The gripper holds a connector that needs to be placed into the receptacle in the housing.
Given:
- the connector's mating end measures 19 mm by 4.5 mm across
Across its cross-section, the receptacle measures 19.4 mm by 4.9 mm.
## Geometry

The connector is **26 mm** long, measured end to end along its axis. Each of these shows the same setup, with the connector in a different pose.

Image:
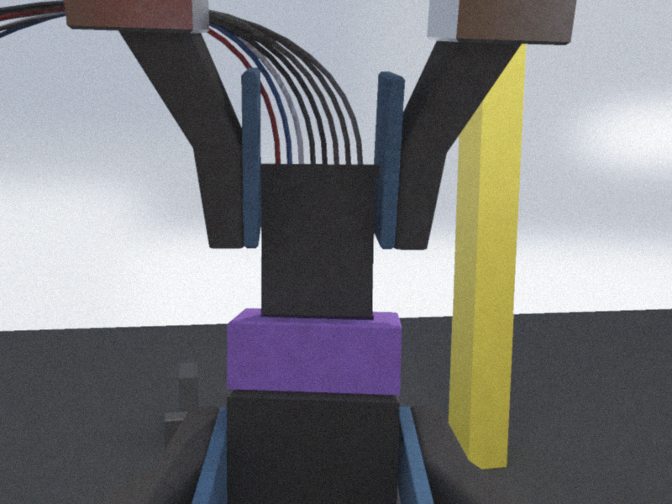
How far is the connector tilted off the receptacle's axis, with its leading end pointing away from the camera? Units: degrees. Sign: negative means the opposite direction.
0
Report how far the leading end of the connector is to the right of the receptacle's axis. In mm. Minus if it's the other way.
0.0
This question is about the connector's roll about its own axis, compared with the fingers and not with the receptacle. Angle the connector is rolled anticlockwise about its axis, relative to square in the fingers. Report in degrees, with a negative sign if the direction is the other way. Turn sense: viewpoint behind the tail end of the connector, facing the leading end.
-8
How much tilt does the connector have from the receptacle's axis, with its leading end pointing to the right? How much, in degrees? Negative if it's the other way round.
0
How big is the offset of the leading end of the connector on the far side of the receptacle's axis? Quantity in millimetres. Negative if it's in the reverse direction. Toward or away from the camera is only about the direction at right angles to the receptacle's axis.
0.0
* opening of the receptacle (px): (317, 316)
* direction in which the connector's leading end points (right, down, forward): [-0.01, 1.00, 0.08]
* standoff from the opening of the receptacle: 0.2 mm

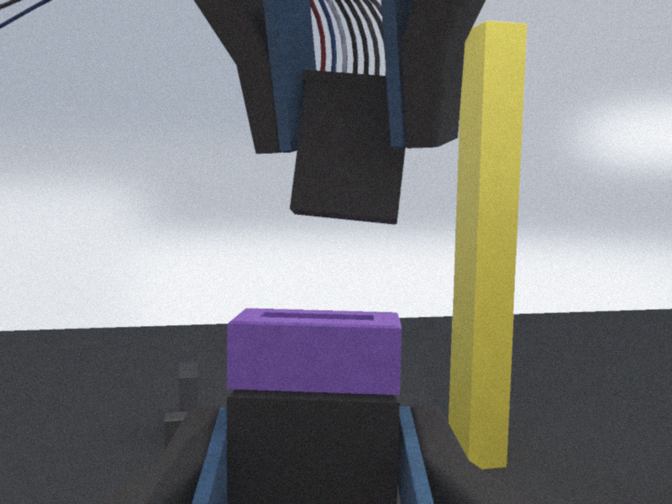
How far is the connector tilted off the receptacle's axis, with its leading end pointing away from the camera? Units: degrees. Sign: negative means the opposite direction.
-10
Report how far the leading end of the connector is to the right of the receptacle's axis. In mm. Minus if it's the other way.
+4.3
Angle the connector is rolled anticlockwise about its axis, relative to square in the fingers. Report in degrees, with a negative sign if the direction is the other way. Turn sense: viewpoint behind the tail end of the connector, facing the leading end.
+20
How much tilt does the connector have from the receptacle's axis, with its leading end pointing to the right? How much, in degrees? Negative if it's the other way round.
-6
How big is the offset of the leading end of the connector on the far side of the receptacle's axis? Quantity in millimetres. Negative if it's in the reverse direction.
+4.6
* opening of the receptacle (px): (317, 316)
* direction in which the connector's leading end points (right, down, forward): [-0.12, 0.99, -0.10]
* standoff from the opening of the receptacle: 16.9 mm

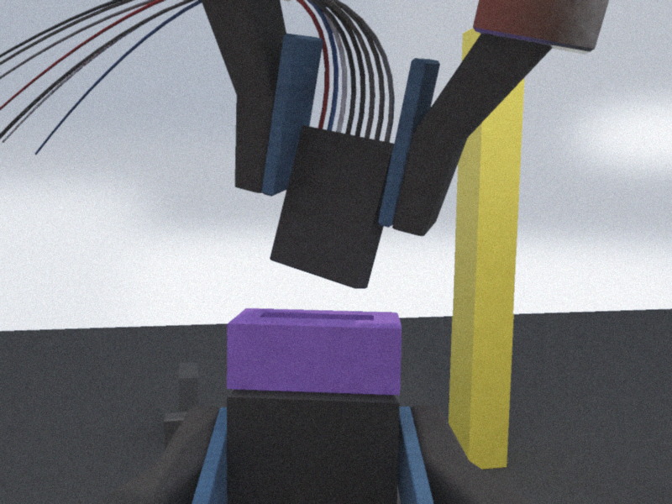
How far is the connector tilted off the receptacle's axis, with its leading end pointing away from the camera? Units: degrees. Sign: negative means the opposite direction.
+1
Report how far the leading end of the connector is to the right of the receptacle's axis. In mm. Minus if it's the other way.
-0.2
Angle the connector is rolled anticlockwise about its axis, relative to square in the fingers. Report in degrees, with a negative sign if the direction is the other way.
-14
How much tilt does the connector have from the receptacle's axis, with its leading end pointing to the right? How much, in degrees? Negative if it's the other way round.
-13
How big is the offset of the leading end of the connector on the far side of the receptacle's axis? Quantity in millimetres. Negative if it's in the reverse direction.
+6.9
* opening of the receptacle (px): (317, 316)
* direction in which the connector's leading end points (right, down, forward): [-0.25, 0.96, 0.09]
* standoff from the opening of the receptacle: 6.4 mm

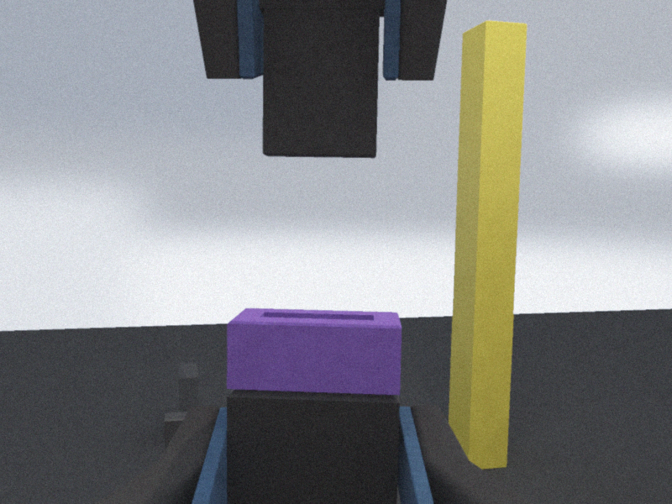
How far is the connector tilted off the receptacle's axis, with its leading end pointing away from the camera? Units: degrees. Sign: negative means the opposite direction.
0
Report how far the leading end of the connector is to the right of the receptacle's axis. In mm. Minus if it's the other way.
0.0
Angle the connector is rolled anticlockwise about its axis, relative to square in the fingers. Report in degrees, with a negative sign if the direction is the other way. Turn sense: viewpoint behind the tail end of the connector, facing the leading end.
0
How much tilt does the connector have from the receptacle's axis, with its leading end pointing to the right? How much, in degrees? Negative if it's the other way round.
0
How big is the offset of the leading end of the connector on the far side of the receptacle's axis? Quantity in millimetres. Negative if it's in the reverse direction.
0.0
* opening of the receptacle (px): (317, 316)
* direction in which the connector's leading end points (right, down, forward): [-0.02, 1.00, 0.08]
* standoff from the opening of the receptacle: 27.3 mm

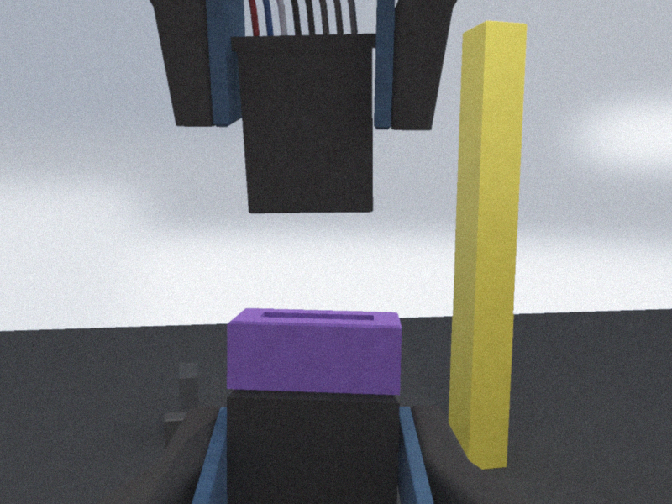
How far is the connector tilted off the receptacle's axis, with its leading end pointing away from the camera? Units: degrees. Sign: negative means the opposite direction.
+14
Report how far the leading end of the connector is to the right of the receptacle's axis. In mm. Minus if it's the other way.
-1.2
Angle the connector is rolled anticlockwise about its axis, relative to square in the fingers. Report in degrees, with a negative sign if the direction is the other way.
+2
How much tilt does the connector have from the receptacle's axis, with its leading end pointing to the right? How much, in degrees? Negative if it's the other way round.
+3
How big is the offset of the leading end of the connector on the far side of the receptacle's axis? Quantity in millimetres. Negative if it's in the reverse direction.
-9.8
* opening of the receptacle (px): (317, 316)
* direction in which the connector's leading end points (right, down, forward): [0.02, 0.95, 0.32]
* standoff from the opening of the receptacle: 18.5 mm

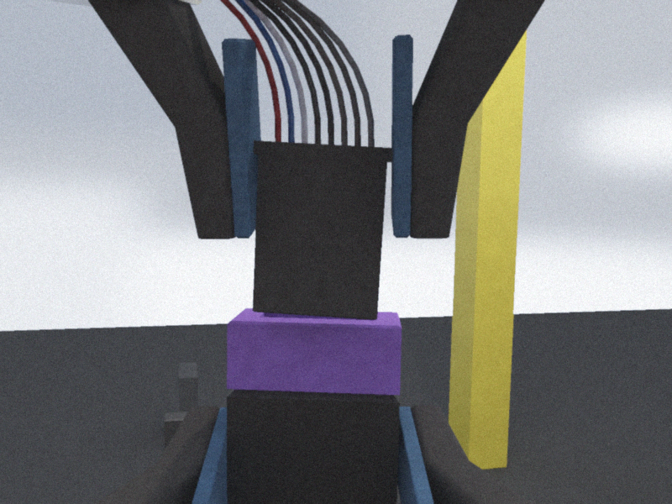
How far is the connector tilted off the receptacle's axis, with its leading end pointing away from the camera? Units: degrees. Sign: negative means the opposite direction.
+2
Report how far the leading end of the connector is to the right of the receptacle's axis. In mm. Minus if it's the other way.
-0.3
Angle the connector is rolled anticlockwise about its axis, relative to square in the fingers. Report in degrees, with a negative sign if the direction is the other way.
0
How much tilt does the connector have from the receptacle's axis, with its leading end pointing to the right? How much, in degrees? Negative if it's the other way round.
-2
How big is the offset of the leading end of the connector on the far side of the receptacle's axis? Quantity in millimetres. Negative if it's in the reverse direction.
-11.7
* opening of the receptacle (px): (317, 316)
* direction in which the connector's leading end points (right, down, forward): [-0.06, 0.99, 0.12]
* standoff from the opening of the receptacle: 2.5 mm
